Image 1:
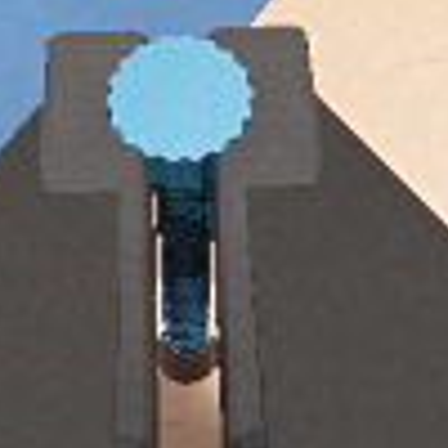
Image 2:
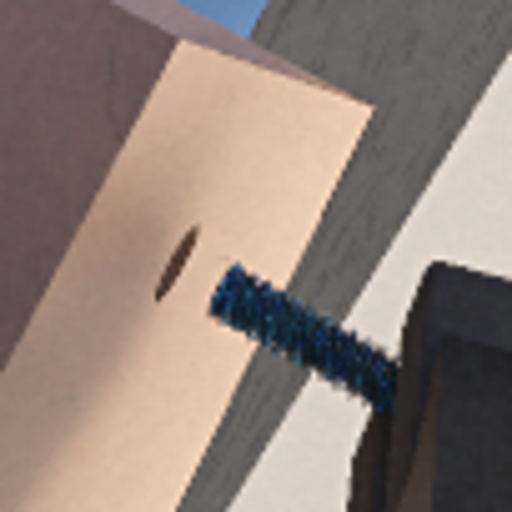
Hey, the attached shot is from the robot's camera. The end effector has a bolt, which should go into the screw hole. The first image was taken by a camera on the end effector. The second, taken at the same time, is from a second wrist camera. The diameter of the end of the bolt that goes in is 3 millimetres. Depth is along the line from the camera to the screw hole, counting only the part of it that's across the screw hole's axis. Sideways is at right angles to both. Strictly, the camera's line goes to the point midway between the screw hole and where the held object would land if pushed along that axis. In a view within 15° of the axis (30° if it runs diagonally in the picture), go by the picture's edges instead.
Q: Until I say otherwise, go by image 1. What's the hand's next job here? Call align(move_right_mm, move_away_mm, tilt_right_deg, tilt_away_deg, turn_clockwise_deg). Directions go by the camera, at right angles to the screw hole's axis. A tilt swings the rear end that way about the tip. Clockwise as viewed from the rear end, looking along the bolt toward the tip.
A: align(-0.1, 0.0, 0, 0, 0)
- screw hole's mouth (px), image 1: (186, 352)
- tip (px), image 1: (187, 334)
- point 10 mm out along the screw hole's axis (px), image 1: (185, 279)
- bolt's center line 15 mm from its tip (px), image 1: (183, 215)
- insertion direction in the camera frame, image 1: [0.01, 0.67, 0.74]
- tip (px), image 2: (221, 288)
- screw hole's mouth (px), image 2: (177, 263)
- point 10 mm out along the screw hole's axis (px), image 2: (349, 362)
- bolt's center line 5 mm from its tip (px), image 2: (307, 338)
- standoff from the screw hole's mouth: 2.6 mm
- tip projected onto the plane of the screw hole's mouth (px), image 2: (177, 263)
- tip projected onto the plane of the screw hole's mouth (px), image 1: (187, 352)
